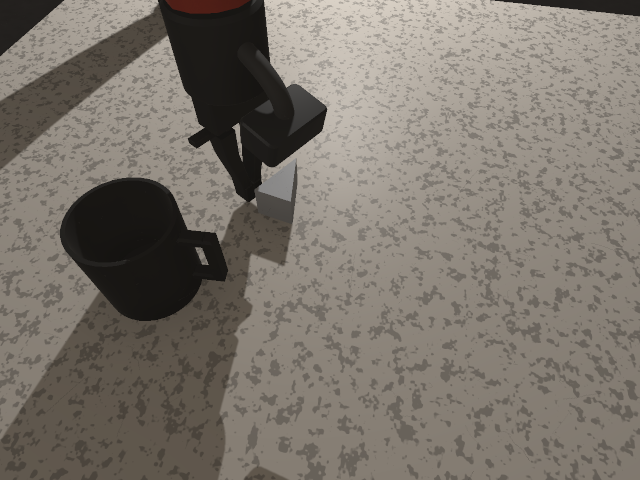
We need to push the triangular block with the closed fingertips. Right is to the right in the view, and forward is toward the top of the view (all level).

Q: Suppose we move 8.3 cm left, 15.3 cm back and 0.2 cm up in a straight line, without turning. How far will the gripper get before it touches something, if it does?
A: About 6.1 cm
